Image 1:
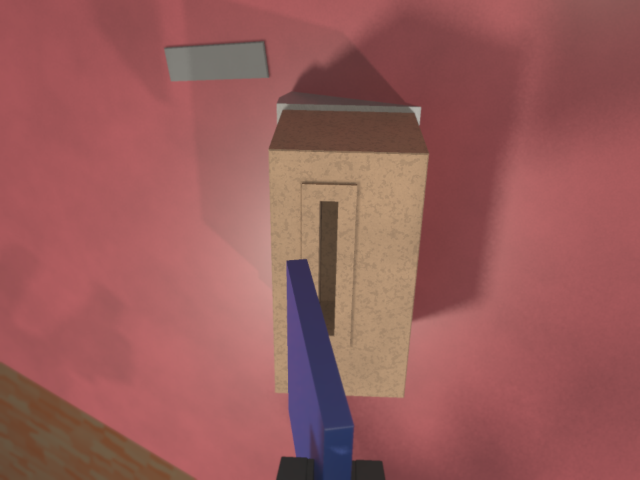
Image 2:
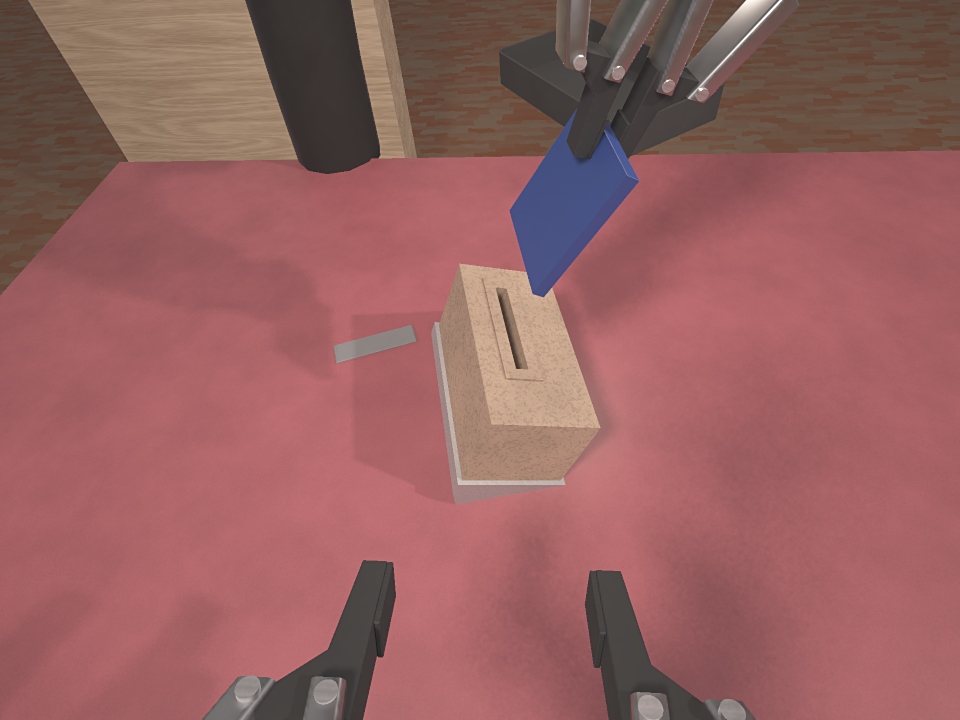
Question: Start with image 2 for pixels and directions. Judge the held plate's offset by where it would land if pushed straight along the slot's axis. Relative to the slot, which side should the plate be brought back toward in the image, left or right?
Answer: Right
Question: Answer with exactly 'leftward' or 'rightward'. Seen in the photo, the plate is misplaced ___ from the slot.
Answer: leftward
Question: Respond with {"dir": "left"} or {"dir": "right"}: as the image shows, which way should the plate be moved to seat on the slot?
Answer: {"dir": "right"}
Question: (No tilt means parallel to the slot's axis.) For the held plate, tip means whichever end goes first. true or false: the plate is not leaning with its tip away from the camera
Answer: true
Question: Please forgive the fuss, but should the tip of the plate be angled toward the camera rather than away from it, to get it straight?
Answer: No
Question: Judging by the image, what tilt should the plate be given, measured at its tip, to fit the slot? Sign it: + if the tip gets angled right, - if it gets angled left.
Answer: 11°
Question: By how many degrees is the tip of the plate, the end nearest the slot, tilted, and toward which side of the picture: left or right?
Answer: 11° to the left
